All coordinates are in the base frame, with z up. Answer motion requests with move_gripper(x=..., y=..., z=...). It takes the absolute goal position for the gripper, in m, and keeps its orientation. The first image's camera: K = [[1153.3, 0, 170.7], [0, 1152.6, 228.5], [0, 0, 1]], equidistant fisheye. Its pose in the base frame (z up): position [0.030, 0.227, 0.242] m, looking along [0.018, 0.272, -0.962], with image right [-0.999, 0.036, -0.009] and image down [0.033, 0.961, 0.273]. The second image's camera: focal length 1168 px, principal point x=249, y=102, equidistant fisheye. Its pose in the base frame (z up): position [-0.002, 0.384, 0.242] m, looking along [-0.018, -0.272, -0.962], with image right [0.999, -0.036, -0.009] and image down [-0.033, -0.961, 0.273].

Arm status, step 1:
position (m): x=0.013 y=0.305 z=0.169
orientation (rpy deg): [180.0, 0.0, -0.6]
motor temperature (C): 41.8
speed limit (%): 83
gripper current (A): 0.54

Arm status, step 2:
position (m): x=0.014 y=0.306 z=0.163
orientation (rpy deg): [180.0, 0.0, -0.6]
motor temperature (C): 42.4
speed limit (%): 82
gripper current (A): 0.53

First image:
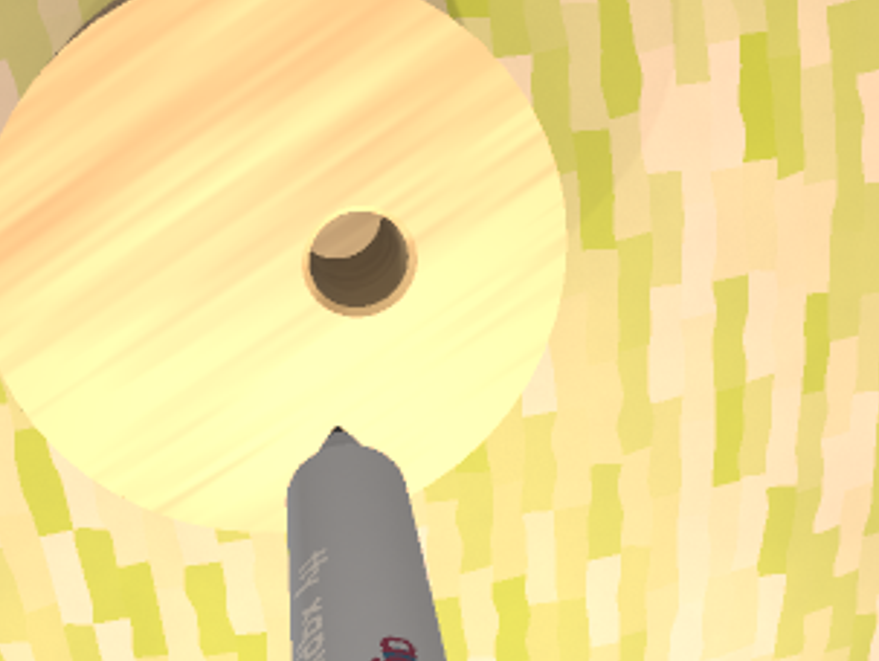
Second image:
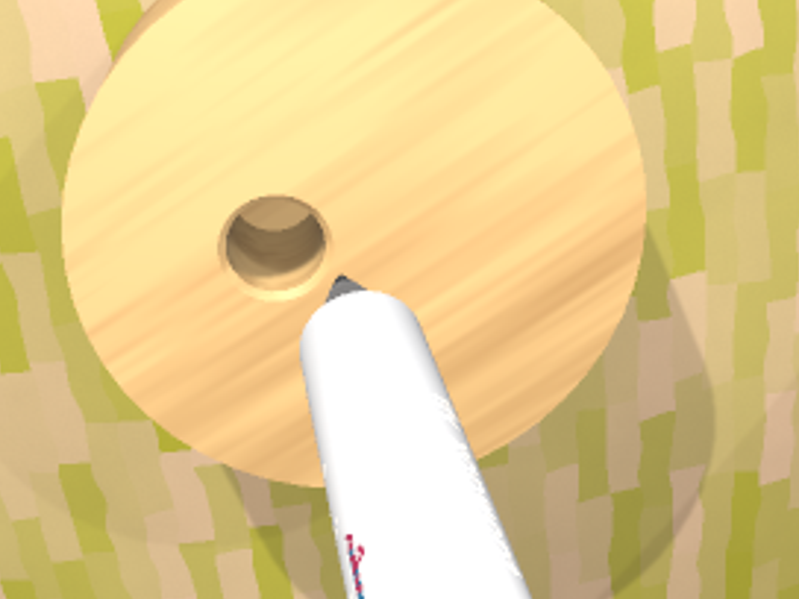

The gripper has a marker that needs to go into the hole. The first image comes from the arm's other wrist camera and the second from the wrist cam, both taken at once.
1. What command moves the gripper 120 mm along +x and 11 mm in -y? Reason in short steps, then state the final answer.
Now at x=0.014 y=0.306 z=0.163
Move by x=0.120 y=-0.011 z=0.000
x: 0.014 + 0.120 = 0.134
y: 0.306 - 0.011 = 0.295
z: 0.163 + 0.000 = 0.163
Final answer: move_gripper(x=0.134, y=0.295, z=0.163)

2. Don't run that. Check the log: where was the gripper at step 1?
x=0.013 y=0.305 z=0.169

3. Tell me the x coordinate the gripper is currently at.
0.014 m

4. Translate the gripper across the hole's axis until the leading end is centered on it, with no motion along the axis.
move_gripper(x=0.004, y=0.292, z=0.163)
